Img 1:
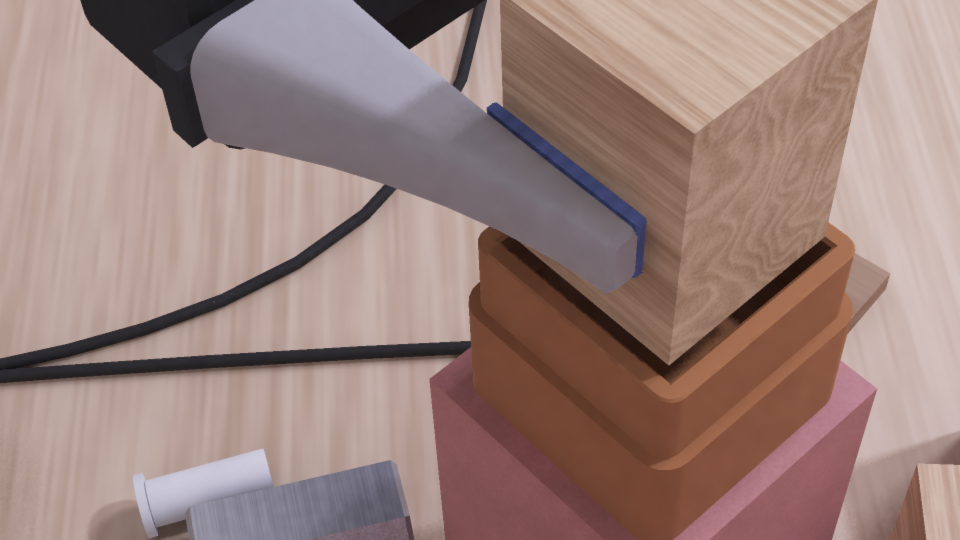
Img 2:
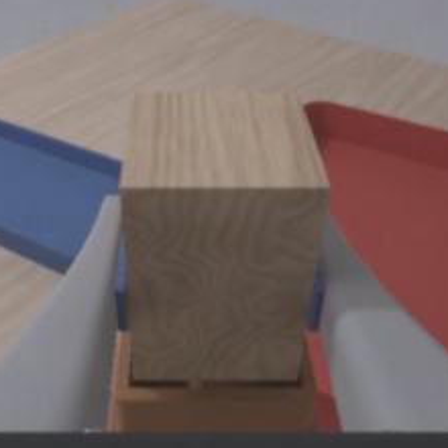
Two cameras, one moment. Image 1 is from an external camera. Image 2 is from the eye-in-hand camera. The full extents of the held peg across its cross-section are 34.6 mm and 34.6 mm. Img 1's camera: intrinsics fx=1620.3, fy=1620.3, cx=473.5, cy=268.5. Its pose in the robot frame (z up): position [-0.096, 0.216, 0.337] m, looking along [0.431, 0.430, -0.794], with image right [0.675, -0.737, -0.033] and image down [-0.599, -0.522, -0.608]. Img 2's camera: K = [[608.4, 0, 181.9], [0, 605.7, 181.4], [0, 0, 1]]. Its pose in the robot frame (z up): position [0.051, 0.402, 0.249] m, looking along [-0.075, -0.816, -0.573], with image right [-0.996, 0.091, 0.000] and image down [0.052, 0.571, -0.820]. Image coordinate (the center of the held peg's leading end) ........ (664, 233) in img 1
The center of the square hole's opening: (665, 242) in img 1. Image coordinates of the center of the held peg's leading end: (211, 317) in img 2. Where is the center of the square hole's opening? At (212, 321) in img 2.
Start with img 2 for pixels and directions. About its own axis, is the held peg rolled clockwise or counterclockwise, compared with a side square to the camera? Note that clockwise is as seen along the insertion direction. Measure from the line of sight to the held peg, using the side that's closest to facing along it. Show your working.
Across its bottom, its midline runs from (138, 317) to (285, 317)
Square to the camera, that would run from (138, 313) to (286, 321)
So it's rolled about 4° counterclockwise
Answer: counterclockwise

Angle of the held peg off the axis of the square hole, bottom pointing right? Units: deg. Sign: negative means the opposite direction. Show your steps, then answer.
Bottom at (211, 317)
30 mm back along its center line: (216, 217)
If it were straight, that would be at (216, 217)
The difference has a component of 0.2 px right
At about 4.87 px/mm, that's 0.2 / 4.87 = 0.0 mm
Its upper end leans asin(0.0 / 30) = 0° that way
Answer: 0
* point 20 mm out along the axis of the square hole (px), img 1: (673, 157)
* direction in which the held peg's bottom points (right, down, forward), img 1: [0.03, 0.61, 0.79]
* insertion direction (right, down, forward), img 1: [0.03, 0.61, 0.79]
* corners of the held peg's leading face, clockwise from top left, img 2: (142, 267), (276, 267), (297, 379), (133, 379)
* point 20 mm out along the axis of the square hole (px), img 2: (215, 258)
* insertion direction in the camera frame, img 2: [0.00, 0.82, 0.57]
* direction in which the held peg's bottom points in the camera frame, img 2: [0.00, 0.82, 0.57]
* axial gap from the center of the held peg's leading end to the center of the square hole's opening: 1.7 mm
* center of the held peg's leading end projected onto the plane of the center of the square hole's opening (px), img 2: (211, 322)
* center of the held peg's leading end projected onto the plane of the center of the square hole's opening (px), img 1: (664, 240)

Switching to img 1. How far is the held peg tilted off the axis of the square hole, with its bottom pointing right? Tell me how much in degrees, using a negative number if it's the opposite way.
0

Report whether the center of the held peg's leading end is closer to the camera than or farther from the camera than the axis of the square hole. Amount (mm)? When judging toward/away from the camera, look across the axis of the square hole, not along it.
farther, 0.4 mm

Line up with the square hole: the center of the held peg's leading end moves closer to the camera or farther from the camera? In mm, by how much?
closer, 0.4 mm
